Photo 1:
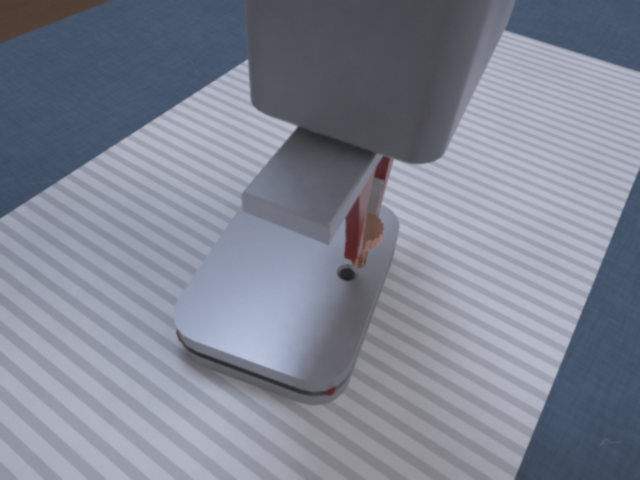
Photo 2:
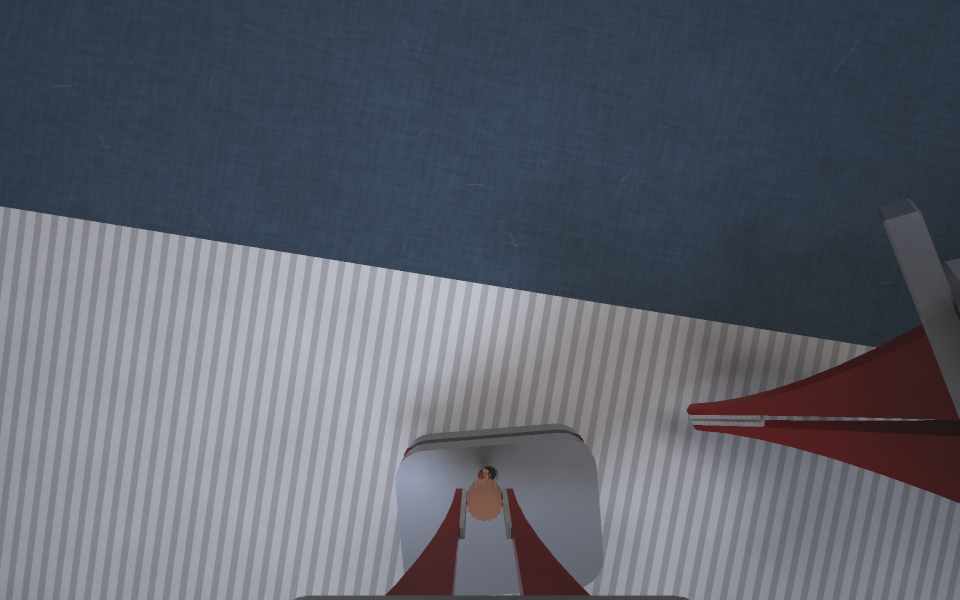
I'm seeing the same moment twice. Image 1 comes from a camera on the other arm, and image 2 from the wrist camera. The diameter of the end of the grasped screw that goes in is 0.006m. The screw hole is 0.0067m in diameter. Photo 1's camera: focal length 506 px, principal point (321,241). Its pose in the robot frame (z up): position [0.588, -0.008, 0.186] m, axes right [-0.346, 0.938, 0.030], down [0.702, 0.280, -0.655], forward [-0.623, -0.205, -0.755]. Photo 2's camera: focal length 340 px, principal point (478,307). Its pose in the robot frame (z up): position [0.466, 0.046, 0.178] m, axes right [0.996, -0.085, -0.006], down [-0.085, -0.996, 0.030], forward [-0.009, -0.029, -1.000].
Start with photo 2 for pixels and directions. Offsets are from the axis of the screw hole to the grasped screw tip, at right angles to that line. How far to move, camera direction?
3.4 mm away from the camera.
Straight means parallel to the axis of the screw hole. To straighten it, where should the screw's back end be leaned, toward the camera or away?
It should be leaned away from the camera.
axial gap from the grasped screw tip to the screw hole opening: 5.6 mm
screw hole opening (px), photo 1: (347,272)
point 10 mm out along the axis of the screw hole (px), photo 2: (489,487)
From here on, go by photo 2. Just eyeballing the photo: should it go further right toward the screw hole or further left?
It should go further right.
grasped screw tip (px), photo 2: (483,474)
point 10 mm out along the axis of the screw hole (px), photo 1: (349,257)
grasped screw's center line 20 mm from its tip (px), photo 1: (364,230)
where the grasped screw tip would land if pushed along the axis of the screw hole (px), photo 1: (357,271)
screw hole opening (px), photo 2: (488,475)
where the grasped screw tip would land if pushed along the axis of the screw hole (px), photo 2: (483,468)
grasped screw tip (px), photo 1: (358,262)
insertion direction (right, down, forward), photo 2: [0.01, -0.03, 1.00]
